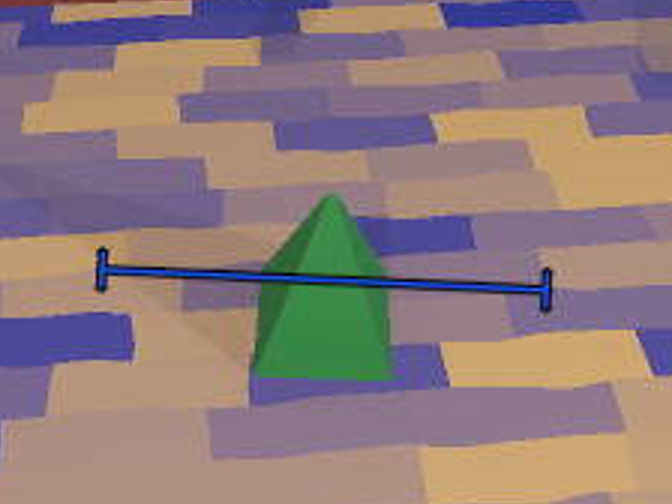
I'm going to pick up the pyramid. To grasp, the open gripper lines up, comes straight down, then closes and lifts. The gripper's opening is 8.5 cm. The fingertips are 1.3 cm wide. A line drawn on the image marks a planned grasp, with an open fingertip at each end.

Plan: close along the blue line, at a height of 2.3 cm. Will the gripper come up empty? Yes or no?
No
